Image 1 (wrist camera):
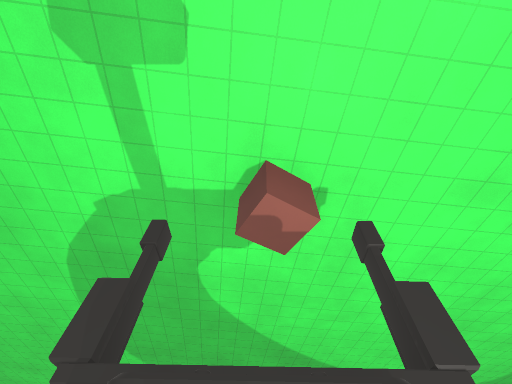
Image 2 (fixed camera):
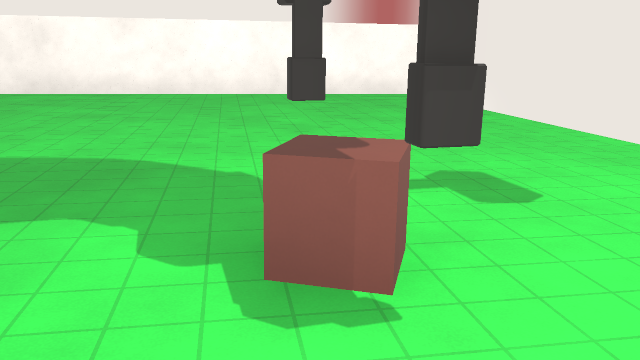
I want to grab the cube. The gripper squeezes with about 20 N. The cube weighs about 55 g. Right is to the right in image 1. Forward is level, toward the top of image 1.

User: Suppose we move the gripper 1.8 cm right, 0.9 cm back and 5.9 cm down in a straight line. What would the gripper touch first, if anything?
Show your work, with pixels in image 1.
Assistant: Path of the gripper's tip: [260, 229] to [282, 186]
Height above the table: 4.8 cm to -1.1 cm
After 5.2 cm, a finger hits the table at [364, 184].
Answer: The table
